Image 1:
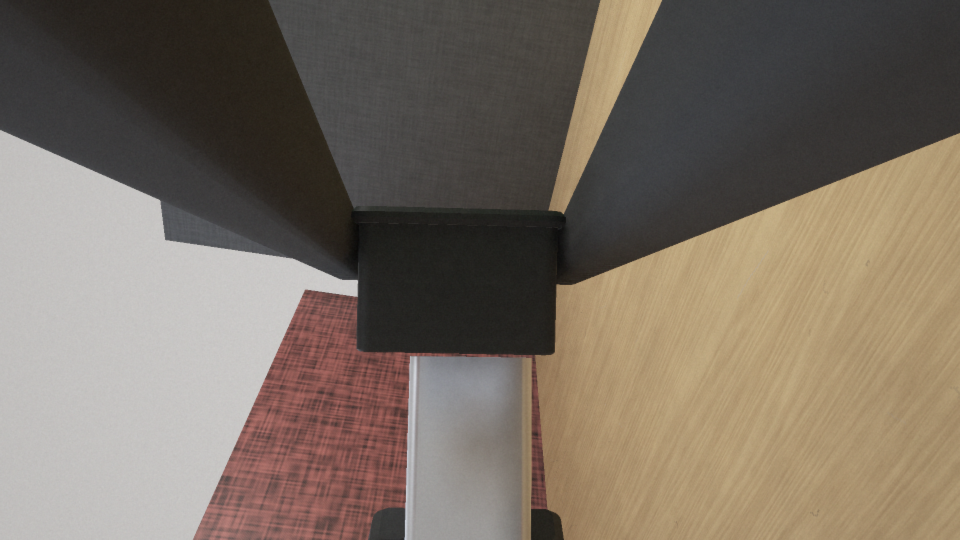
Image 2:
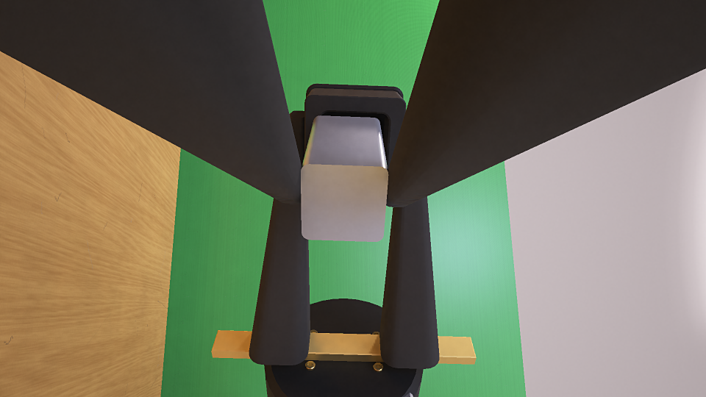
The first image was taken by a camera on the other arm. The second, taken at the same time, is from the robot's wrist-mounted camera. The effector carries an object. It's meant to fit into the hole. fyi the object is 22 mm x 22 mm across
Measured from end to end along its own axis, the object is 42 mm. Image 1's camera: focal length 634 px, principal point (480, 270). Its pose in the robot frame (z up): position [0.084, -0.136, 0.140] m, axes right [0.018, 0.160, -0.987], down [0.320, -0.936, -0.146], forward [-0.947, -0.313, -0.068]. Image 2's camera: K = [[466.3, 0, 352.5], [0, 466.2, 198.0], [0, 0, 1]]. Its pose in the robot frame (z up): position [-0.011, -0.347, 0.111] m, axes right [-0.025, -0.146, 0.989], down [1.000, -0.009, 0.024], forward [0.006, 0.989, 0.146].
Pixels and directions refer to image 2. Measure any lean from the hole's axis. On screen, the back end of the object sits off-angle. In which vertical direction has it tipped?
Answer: Down
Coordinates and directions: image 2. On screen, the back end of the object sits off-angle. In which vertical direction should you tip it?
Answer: Up
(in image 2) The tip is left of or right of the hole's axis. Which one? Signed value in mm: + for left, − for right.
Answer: 2.7
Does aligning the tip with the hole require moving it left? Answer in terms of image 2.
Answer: no
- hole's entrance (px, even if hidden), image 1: (456, 342)
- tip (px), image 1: (469, 356)
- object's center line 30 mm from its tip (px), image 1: (467, 518)
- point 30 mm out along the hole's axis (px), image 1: (452, 497)
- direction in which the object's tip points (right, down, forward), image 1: [0.01, -0.99, 0.13]
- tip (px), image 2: (345, 148)
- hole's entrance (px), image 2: (353, 146)
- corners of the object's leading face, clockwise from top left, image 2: (313, 115), (380, 117), (376, 178), (313, 176)
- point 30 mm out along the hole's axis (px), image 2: (354, 170)
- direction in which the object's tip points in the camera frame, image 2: [0.00, -0.45, 0.89]
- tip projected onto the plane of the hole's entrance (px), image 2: (346, 146)
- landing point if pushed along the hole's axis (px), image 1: (470, 342)
